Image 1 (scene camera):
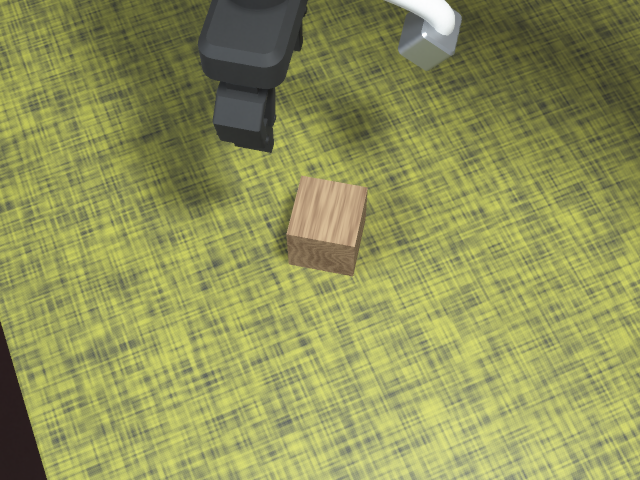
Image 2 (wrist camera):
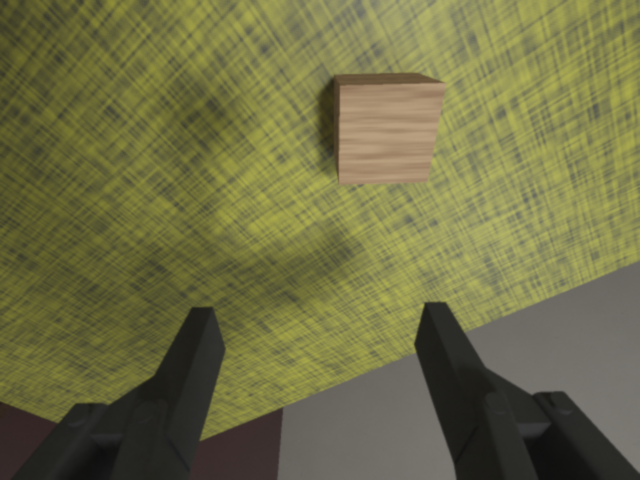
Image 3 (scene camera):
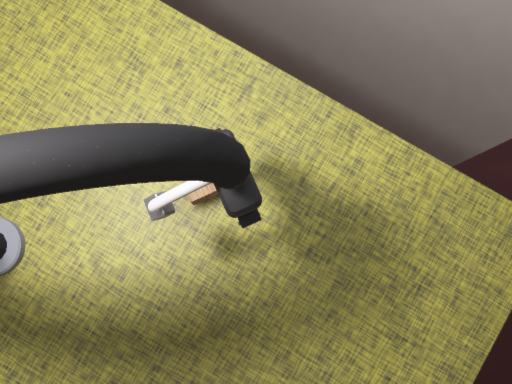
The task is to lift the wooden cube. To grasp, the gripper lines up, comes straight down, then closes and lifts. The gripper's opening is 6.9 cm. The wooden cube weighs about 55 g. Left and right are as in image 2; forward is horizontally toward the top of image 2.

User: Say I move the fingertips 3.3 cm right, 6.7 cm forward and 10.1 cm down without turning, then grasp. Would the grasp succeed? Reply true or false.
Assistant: true

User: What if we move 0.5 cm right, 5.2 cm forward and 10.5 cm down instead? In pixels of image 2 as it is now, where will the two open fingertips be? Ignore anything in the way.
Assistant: (261, 107) and (389, 105)

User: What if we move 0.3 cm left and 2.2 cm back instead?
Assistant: (223, 366) and (401, 362)

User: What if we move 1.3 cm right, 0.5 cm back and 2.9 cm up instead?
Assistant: (242, 427) and (492, 420)

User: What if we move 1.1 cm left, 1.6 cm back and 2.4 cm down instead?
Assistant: (216, 309) and (372, 306)
